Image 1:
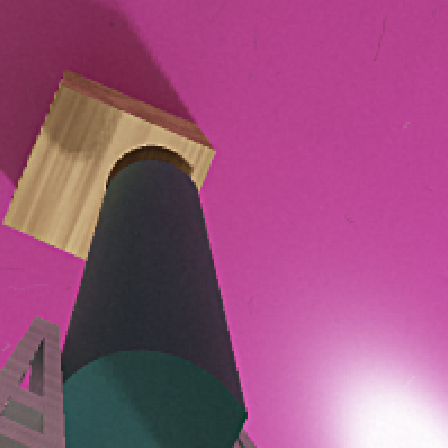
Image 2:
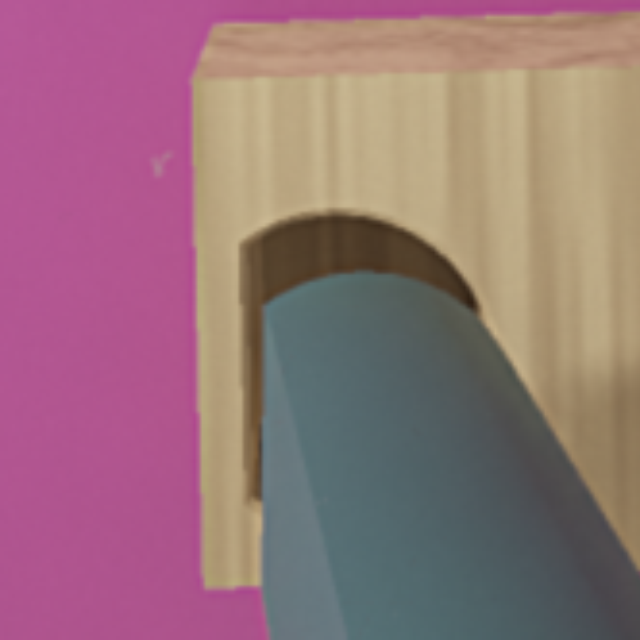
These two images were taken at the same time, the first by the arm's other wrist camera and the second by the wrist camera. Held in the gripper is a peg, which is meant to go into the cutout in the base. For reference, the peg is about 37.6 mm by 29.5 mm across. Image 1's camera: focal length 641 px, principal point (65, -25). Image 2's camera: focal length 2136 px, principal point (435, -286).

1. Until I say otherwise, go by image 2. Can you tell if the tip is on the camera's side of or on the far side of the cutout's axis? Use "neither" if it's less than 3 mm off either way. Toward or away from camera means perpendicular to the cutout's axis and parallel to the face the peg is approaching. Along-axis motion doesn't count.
neither
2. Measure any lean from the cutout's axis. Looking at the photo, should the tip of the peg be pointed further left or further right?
It should be pointed further right.
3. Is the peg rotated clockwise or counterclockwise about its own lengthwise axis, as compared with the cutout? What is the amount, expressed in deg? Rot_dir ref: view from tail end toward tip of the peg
clockwise, 2.3°
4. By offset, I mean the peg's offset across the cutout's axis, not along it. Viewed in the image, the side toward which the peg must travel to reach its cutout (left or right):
Left
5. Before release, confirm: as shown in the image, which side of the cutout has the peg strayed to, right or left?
Right
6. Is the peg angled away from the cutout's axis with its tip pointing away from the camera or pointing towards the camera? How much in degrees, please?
away, 0.4°
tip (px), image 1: (152, 211)
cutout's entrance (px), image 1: (152, 192)
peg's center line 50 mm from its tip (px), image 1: (151, 267)
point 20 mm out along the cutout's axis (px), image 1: (157, 210)
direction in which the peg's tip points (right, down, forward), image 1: [0.14, 0.04, 0.99]
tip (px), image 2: (359, 442)
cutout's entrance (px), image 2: (338, 371)
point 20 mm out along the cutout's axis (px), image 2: (338, 426)
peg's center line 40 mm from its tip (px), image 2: (407, 586)
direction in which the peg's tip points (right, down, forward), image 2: [-0.15, 0.00, 0.99]
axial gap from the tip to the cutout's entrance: 25 mm
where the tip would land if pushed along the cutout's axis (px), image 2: (357, 372)
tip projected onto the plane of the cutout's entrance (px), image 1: (147, 189)
